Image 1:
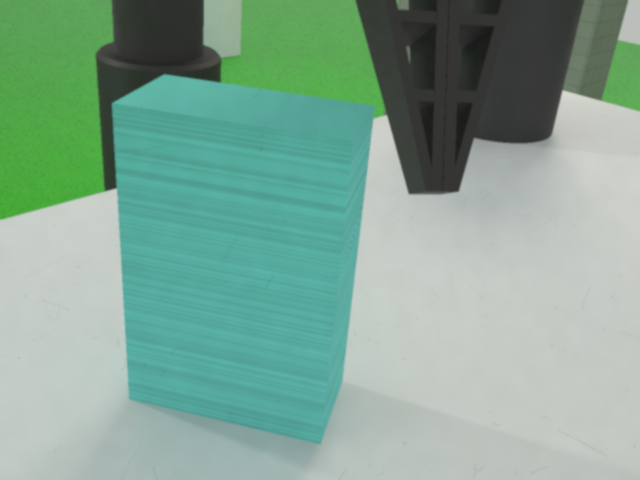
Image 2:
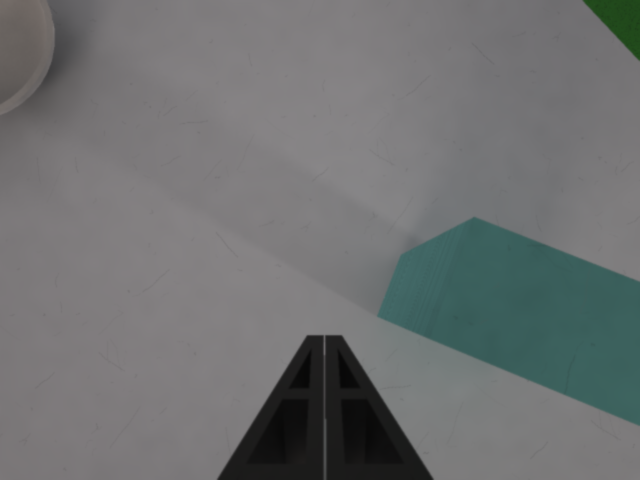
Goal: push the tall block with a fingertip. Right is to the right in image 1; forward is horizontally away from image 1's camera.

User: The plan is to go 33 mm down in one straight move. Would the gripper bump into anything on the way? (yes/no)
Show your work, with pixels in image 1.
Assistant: Path of the gripper's tip: (432, 193) to (417, 285)
Height above the table: 64 mm to 31 mm
Nothing is in the way.
Answer: no
